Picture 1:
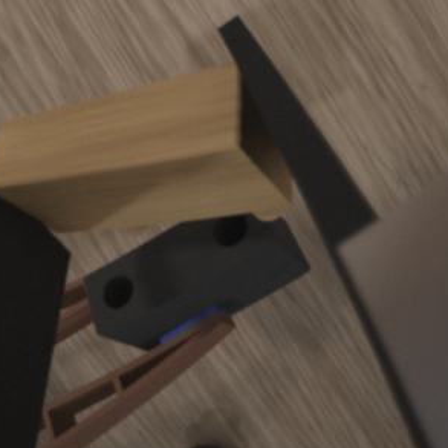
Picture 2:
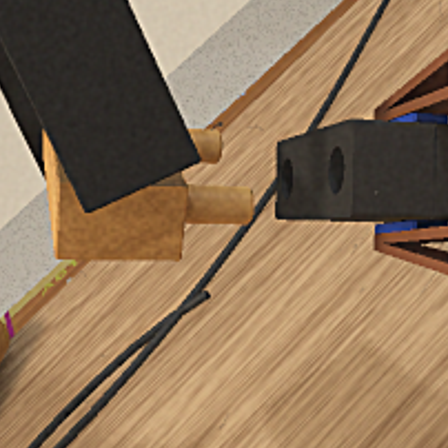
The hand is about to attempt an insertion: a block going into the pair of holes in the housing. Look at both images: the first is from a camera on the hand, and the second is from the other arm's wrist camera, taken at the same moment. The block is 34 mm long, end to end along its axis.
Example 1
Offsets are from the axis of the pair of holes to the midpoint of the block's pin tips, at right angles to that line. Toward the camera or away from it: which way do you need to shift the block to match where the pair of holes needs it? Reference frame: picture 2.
Toward
